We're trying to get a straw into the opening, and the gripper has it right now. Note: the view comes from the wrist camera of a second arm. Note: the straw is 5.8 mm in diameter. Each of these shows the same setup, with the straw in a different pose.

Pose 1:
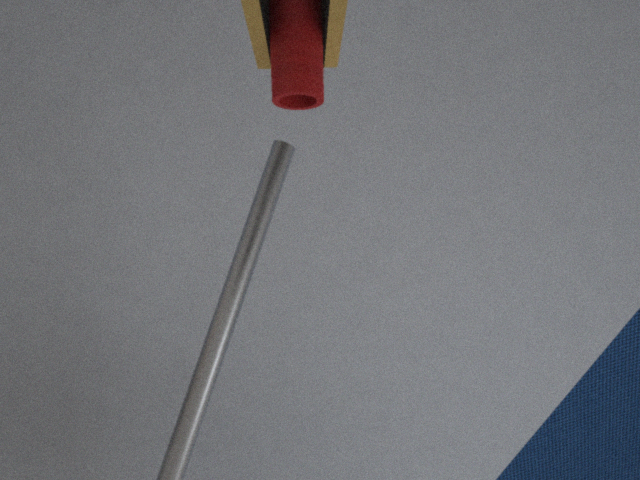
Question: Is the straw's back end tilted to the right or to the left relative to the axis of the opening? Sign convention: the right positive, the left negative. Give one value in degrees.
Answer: -20.2
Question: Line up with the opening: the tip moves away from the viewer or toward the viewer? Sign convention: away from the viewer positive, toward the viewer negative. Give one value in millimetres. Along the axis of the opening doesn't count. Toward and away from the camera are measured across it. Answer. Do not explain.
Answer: -0.6
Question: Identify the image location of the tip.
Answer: (284, 145)
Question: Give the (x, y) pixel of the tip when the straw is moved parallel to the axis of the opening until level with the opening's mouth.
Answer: (283, 102)

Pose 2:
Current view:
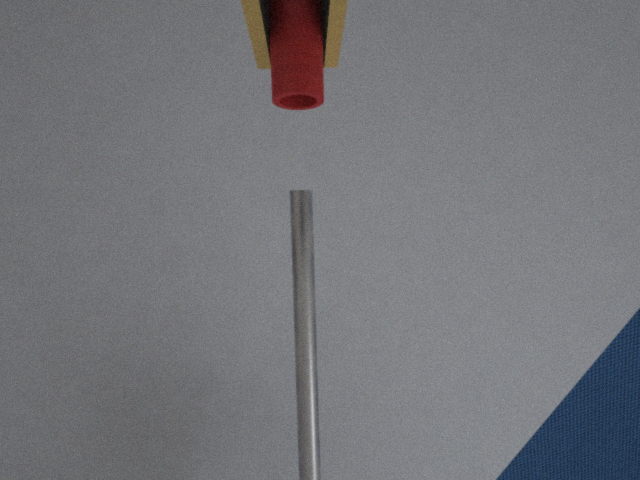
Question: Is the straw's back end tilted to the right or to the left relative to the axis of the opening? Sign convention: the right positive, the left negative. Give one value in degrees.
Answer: 0.0
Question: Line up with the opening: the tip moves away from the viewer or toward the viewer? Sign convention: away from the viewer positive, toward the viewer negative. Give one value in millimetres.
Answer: 0.0
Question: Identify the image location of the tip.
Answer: (301, 190)
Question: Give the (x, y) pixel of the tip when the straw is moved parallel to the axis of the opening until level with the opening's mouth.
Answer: (298, 101)

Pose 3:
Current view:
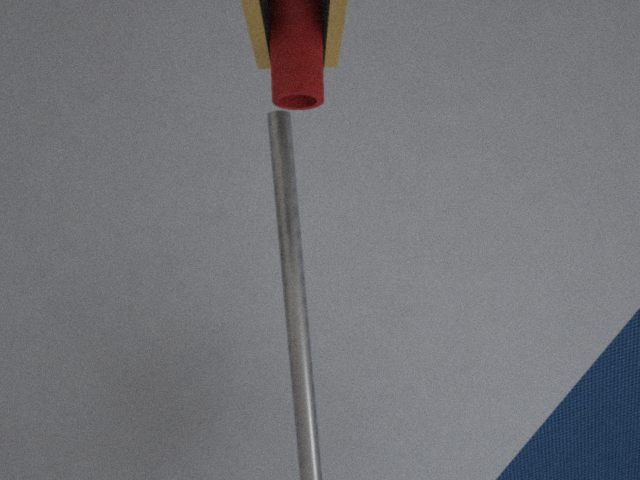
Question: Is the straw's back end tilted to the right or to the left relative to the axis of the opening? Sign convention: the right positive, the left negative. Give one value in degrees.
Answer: 3.1
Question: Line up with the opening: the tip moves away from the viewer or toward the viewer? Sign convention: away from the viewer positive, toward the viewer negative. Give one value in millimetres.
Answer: 0.7
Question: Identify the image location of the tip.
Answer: (278, 114)
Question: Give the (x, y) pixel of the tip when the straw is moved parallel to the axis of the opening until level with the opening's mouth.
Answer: (278, 100)
